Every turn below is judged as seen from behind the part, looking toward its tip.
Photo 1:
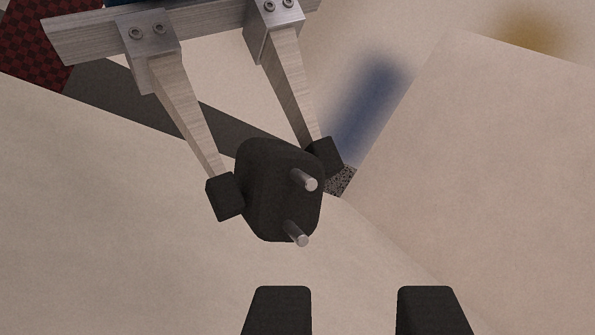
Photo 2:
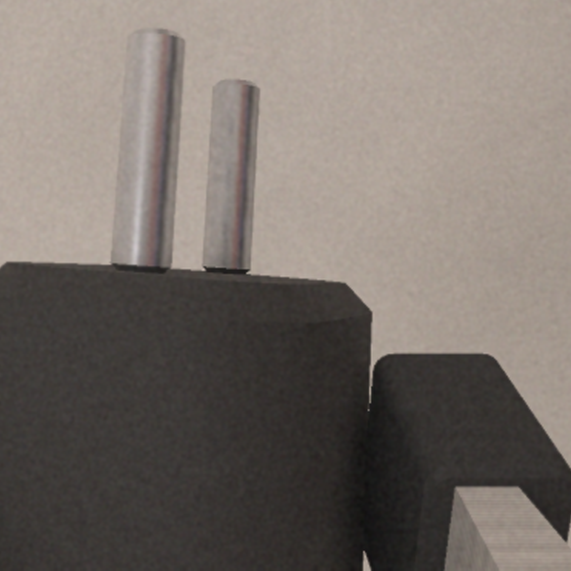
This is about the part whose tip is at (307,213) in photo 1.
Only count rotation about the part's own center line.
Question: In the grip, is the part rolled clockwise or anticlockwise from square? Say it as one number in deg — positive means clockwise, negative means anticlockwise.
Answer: -24
